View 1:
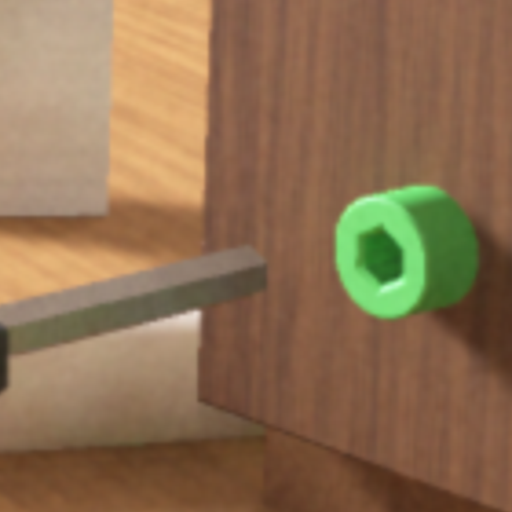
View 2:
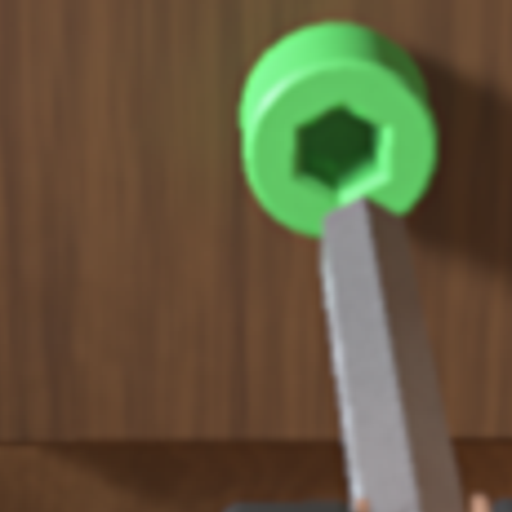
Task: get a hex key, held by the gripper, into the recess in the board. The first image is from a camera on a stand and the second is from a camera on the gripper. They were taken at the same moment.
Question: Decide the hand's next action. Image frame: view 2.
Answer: Shift the hex key 2.3 mm to the far side. Then slide it straight in.
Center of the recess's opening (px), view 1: (379, 258)
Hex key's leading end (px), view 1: (251, 270)
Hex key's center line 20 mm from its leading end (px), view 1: (114, 304)
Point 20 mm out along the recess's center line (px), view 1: (251, 291)
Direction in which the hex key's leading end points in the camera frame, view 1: [0.82, -0.14, 0.56]
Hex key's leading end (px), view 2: (361, 234)
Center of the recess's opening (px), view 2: (341, 153)
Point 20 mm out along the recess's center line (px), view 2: (359, 266)
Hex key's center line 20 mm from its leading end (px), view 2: (384, 371)
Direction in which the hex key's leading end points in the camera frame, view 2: [0.00, -0.53, 0.84]
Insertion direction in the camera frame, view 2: [0.00, -0.53, 0.84]
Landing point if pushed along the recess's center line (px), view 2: (342, 123)
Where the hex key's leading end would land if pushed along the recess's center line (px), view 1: (381, 239)
